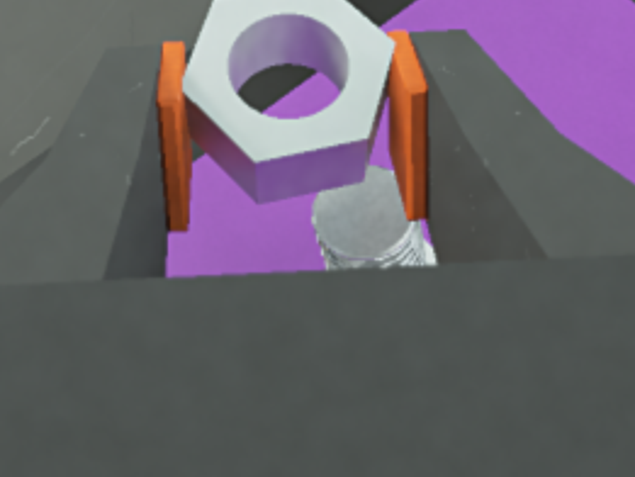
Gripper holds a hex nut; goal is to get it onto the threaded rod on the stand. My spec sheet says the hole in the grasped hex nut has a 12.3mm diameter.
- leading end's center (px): (288,113)
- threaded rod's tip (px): (364,209)
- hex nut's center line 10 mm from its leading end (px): (288,65)
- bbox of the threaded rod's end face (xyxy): [312, 163, 416, 258]
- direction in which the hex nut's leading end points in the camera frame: [0.05, 0.59, 0.80]
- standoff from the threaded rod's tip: 12.7 mm
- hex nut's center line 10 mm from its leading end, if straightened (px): (272,61)
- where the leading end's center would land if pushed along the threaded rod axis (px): (306,170)
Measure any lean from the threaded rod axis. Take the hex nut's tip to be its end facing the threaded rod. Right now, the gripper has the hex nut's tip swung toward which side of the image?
Left
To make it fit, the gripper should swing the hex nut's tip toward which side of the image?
Right
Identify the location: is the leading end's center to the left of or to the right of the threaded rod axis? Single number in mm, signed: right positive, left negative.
-5.1
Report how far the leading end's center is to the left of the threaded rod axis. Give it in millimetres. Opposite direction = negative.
5.1
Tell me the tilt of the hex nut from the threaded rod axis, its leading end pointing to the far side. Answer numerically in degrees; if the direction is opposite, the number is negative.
5.0
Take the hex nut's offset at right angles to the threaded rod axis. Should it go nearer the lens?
Yes
